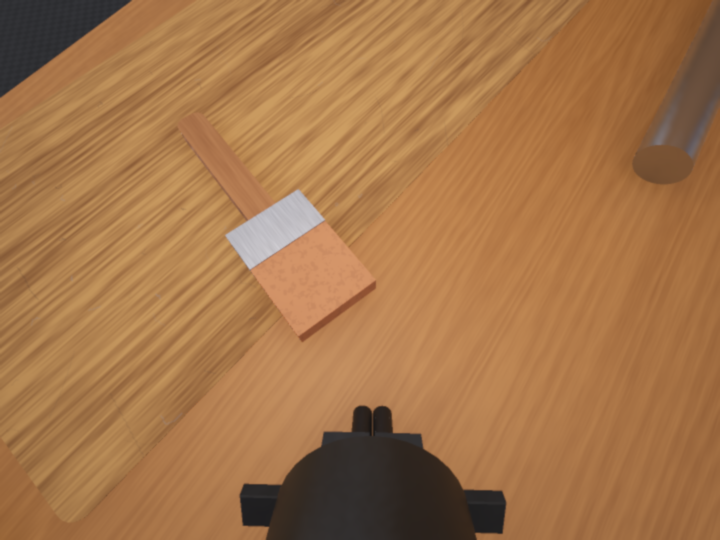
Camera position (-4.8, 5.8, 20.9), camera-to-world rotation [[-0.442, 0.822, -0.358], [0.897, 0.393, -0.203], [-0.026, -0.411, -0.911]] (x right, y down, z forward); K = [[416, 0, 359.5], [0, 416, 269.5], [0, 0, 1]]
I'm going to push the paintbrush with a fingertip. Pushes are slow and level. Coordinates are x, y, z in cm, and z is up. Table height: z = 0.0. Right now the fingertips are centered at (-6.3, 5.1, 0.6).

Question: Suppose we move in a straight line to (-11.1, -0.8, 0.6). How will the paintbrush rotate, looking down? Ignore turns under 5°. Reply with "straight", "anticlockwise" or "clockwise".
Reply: straight
